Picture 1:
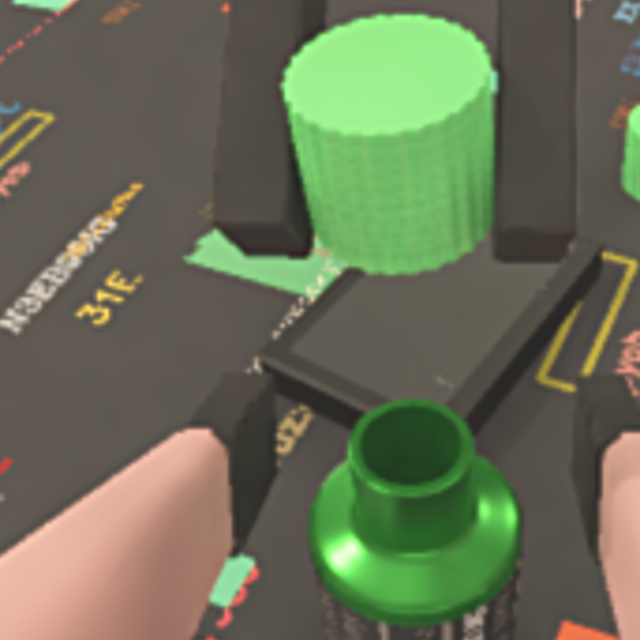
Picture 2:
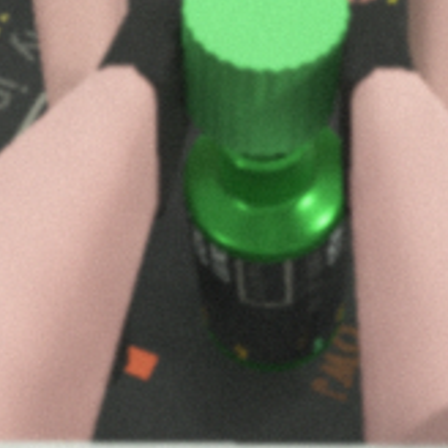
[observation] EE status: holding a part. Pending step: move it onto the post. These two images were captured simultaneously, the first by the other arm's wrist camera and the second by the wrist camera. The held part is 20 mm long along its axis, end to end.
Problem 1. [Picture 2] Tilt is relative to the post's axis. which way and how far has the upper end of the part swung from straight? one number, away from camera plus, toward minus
+4°
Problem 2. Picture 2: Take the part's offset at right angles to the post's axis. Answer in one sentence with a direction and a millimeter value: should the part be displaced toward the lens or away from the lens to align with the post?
It should be displaced 11.6 mm away from the lens.
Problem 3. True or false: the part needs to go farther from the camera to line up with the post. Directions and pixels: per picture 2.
True
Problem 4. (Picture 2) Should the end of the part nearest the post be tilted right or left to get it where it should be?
right
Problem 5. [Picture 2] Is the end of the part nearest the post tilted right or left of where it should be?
left
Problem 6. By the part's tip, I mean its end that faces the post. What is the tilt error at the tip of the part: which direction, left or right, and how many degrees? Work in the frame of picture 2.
Left, 4°
